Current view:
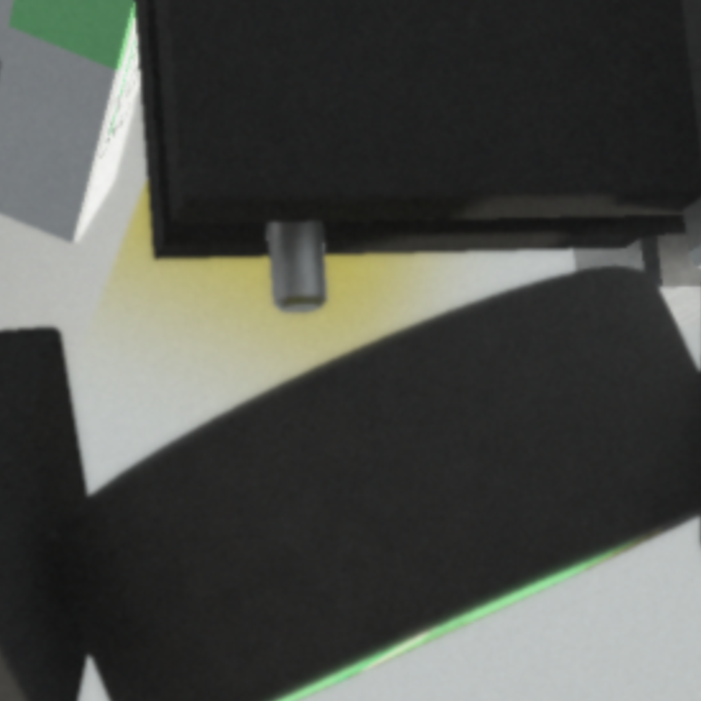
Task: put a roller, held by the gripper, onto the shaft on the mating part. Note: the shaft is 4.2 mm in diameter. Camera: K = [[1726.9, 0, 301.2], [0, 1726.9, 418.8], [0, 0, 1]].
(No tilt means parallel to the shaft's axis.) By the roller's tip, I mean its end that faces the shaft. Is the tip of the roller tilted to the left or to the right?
The tip is tilted to the left.
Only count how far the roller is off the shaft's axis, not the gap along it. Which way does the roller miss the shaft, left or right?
right
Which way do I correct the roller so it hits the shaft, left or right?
left
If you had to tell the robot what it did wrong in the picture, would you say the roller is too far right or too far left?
I'd say it's too far right.
